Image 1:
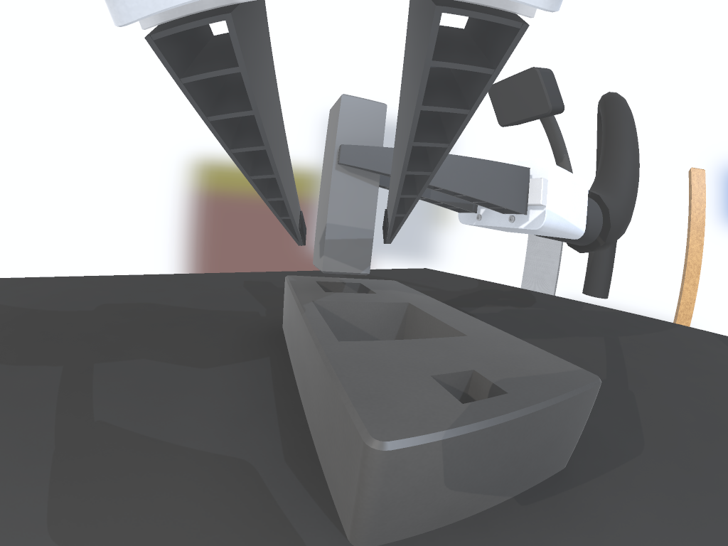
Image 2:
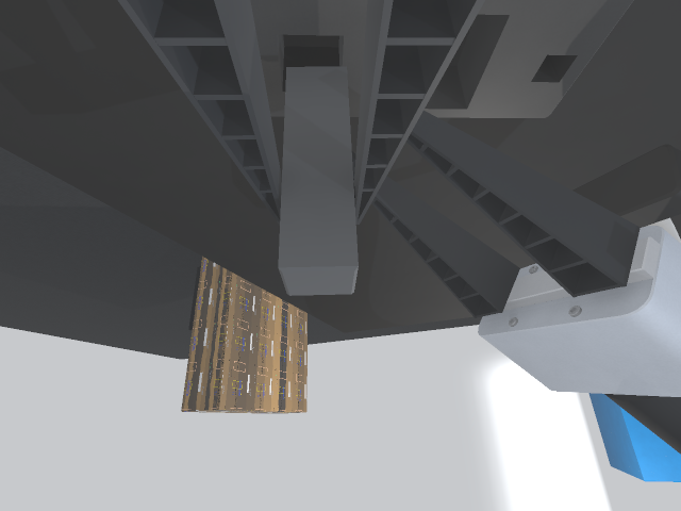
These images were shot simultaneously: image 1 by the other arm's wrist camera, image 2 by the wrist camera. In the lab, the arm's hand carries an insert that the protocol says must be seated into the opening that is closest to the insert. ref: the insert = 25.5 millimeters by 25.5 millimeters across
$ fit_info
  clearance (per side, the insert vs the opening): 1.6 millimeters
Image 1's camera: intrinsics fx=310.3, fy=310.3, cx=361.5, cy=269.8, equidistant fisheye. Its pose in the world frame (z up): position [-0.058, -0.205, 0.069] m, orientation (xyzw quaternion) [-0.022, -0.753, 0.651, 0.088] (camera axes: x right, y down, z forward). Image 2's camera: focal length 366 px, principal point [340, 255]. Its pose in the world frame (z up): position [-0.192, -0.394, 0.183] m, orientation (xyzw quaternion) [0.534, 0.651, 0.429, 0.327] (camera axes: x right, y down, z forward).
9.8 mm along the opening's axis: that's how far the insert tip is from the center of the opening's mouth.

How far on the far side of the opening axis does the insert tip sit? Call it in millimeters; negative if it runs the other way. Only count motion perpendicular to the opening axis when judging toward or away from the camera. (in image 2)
4.6
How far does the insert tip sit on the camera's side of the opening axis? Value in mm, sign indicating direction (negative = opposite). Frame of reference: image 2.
-4.6
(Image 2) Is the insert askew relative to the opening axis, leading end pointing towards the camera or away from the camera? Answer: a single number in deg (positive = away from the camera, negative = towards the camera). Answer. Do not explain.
0
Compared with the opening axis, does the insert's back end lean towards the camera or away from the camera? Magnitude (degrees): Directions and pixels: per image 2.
0°
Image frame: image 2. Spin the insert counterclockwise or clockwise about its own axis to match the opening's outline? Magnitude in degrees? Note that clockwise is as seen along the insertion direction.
Clockwise, 1°
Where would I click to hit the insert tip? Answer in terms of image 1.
[339, 270]
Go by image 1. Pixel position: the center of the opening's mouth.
[344, 287]
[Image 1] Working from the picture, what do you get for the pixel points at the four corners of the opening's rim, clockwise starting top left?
[315, 281], [360, 283], [377, 293], [325, 292]
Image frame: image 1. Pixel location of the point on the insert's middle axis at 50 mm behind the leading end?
[348, 179]
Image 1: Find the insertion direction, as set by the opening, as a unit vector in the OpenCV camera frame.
[-0.10, 0.99, 0.14]
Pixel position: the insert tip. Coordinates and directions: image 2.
[317, 89]
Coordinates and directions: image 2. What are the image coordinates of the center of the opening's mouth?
[310, 65]
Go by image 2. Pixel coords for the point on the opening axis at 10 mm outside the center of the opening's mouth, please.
[310, 81]
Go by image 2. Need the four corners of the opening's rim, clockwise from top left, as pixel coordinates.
[275, 34], [343, 35], [340, 92], [282, 91]
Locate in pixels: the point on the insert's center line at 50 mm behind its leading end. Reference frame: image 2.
[318, 179]
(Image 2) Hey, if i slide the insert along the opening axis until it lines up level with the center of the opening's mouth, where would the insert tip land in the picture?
[317, 74]
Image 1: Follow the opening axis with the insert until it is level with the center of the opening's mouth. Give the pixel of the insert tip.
[337, 288]
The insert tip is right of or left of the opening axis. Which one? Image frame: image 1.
Left
